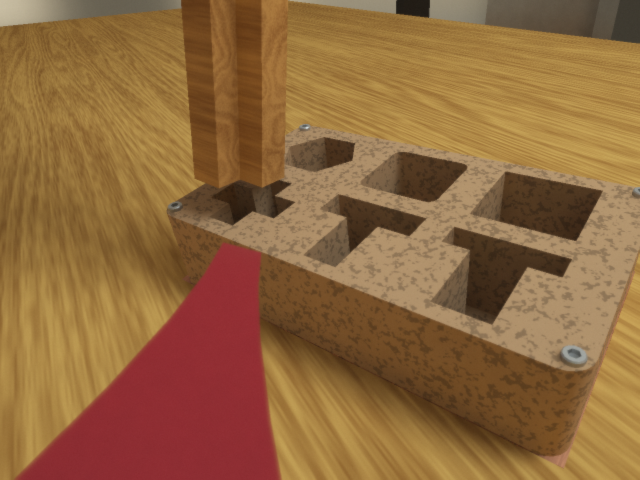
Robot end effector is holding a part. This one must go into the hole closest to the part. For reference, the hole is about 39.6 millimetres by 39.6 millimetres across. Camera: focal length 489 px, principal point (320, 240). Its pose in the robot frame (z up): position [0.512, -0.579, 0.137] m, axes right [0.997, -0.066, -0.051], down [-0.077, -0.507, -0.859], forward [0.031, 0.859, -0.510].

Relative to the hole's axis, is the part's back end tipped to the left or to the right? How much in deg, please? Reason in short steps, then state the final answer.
Tip at (239, 170)
50 mm back along its center line: (236, 51)
If it were straight, that would be at (212, 55)
The difference has a component of 23.6 px to the right
At about 2.58 px/mm, that's 23.6 / 2.58 = 9.1 mm
Its back end leans asin(9.1 / 50) = 10° that way, so its tip points to the left
So: 10° right
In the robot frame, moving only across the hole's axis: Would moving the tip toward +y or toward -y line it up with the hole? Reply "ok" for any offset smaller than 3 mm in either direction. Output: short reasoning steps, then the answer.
Move to the right ≈ 2.6 mm, along [0.99, 0.15, 0.08]
Move further from the camera ≈ -4.5 mm, along [-0.16, 0.99, 0.06]
y: 2.6 × 0.15 + -4.5 × 0.99 = -4.1 mm
So: -y
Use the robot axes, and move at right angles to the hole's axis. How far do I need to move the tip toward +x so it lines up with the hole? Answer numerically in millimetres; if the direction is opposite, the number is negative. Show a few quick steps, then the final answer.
Move to the right ≈ 2.6 mm, along [0.99, 0.15, 0.08]
Move further from the camera ≈ -4.5 mm, along [-0.16, 0.99, 0.06]
x: 2.6 × 0.99 + -4.5 × -0.16 = 3.3 mm
So: 3.3
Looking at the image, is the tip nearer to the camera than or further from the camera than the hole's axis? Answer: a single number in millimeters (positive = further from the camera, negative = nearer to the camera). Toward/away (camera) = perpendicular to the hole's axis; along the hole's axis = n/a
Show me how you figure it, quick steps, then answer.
Tip at (239, 170), hole at (252, 199)
Gap along the axis ≈ 13.3 mm
Pushed straight in, it lands at (245, 196)
Its miss has a component of 4.8 px further from the camera
Scale that way ≈ 1.06 px/mm
Offset = 4.8 / 1.06 = 4.5 mm
So: 4.5
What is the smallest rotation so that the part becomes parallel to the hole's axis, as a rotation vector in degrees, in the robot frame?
[5, -10, 0]
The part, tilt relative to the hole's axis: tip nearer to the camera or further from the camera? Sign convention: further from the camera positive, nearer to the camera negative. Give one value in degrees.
-3
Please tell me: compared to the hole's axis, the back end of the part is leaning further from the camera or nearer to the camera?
Further
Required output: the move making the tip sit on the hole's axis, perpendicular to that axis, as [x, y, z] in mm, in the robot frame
[3.3, -4.1, -0.1]
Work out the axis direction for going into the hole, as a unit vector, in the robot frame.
[0.07, 0.08, -0.99]
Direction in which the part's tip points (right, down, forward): [-0.06, 0.87, 0.50]
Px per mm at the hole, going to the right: 2.2
